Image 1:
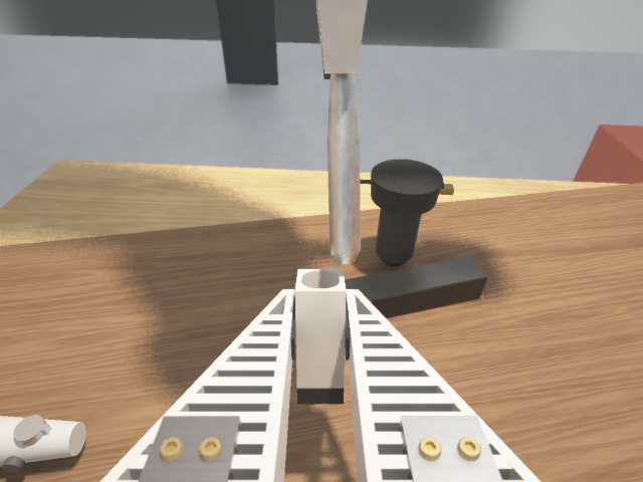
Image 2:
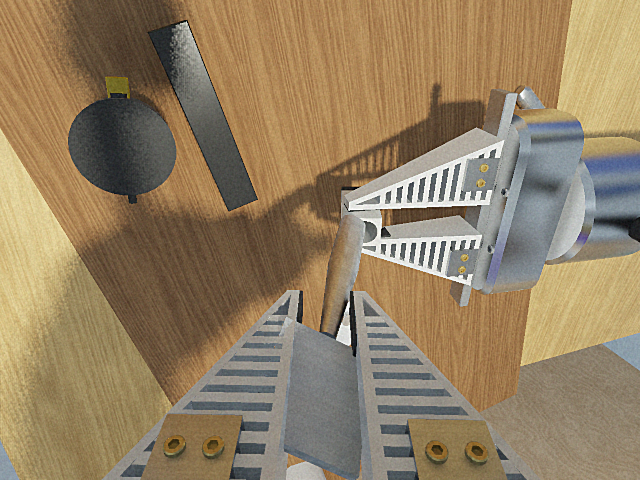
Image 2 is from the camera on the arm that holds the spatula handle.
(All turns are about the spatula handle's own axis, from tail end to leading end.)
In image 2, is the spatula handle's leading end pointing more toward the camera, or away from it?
Away
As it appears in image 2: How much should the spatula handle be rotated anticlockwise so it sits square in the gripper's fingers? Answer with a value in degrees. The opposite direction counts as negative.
+24
